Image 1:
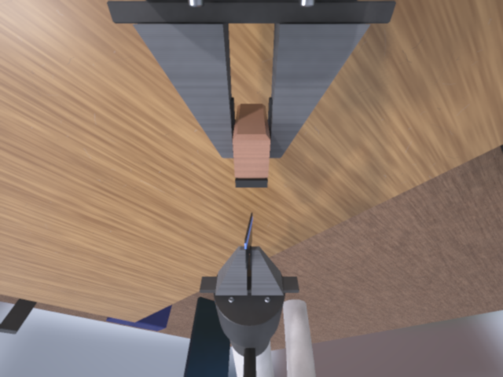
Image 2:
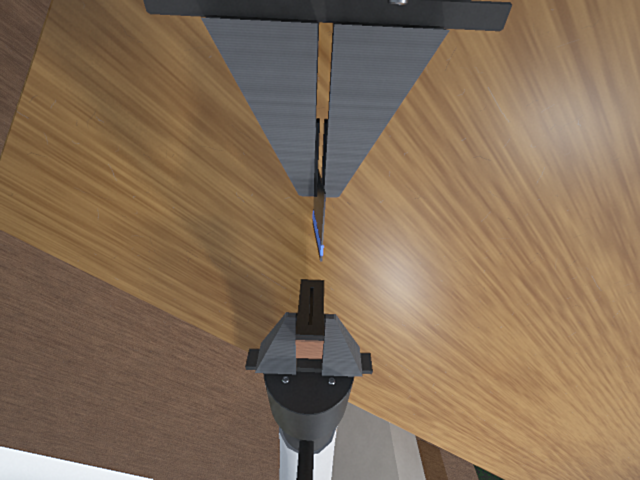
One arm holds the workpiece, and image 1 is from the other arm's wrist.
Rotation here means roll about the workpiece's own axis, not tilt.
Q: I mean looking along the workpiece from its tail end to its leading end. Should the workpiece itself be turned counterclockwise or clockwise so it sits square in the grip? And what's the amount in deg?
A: clockwise, 9.7 degrees
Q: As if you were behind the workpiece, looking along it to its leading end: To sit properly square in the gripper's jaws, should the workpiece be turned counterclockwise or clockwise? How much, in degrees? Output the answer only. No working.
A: clockwise, 9.7 degrees
